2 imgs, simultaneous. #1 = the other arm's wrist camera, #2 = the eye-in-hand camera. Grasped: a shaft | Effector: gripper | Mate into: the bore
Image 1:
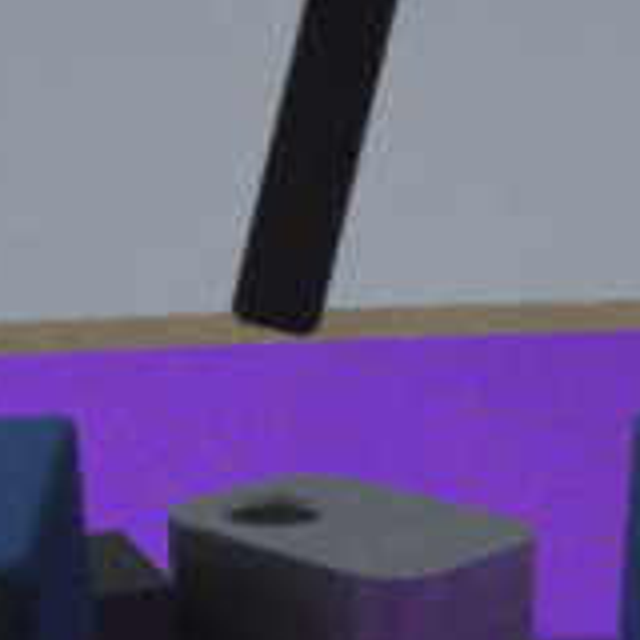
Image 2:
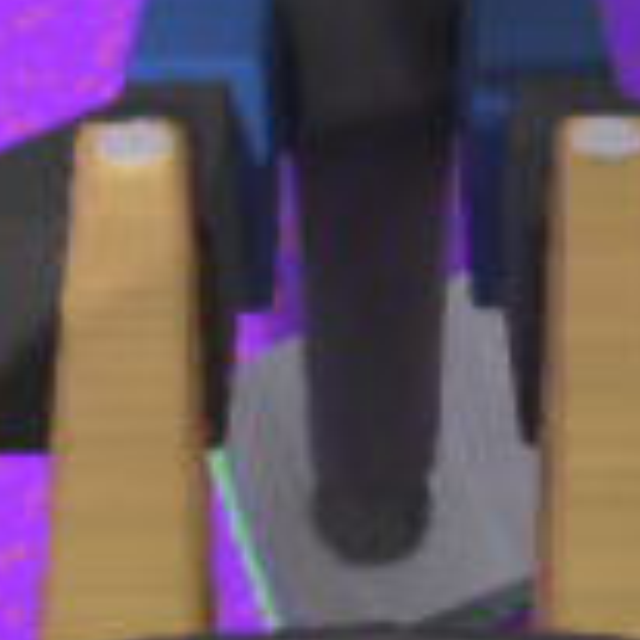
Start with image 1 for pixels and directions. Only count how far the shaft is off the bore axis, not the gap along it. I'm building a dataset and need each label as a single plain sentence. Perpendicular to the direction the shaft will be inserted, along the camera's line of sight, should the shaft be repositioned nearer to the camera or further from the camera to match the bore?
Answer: It should be repositioned nearer to the camera.
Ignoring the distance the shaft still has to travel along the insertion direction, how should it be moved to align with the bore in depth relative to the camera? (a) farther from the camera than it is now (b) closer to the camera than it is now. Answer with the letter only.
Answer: b
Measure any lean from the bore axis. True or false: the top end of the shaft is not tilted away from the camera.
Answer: False
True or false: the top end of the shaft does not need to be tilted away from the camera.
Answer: True
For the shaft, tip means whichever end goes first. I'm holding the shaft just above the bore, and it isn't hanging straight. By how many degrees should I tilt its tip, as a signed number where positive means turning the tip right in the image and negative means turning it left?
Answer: 13°
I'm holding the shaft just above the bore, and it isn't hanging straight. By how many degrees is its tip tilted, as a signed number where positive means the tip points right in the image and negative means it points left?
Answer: -13°
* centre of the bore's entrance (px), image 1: (273, 510)
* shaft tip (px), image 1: (272, 330)
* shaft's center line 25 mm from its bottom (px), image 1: (308, 177)
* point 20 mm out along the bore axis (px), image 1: (272, 389)
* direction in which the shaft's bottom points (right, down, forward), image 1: [-0.23, 0.97, 0.10]
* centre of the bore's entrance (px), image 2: (373, 503)
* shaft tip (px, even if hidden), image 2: (373, 454)
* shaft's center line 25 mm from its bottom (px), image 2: (372, 340)
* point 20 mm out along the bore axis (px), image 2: (385, 475)
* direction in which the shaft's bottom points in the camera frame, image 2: [0.00, 0.65, 0.76]
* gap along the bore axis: 29.2 mm
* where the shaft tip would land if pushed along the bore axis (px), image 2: (358, 496)
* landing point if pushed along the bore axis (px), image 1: (272, 506)
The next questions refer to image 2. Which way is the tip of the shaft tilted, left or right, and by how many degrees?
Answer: Right, 4 degrees
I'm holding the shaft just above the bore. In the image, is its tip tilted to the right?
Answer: Yes
